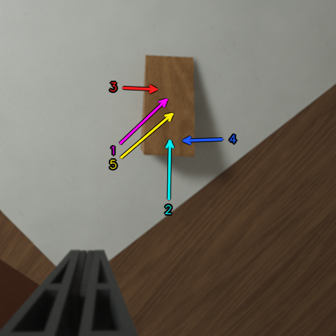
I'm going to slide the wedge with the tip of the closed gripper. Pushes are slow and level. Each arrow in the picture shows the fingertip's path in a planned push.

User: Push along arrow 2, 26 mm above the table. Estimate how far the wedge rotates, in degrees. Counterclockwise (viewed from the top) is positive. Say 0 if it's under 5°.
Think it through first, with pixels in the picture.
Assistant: The push goes from (168, 198) to (169, 141).
In the picture, it goes mostly up.
The center of mass is at (167, 117).
The push's line passes through the center of mass.
Pushing up, through the center of mass, slides it with almost no turn.
Answer: 0
